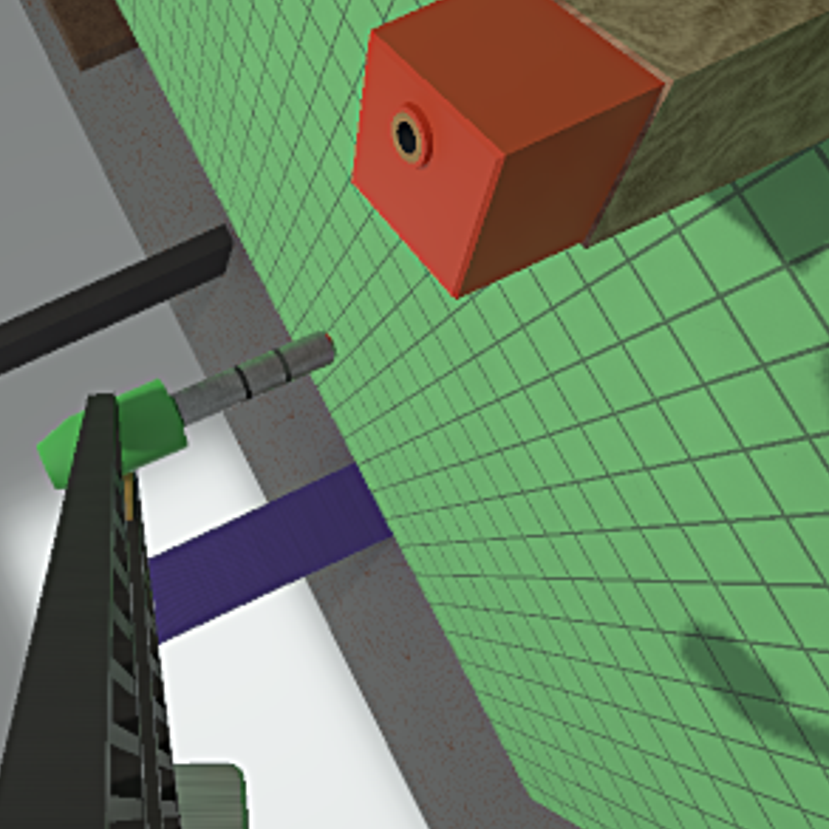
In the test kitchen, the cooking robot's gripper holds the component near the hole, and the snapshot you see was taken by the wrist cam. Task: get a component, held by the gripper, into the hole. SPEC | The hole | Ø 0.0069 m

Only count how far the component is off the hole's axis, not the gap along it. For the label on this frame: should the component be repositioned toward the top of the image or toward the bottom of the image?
Top
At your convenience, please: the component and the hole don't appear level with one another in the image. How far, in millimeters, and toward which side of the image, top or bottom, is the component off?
Toward the bottom, 29.8 mm
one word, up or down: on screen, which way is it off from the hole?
down
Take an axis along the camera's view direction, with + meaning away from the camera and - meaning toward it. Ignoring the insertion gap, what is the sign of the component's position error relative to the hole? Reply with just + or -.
-
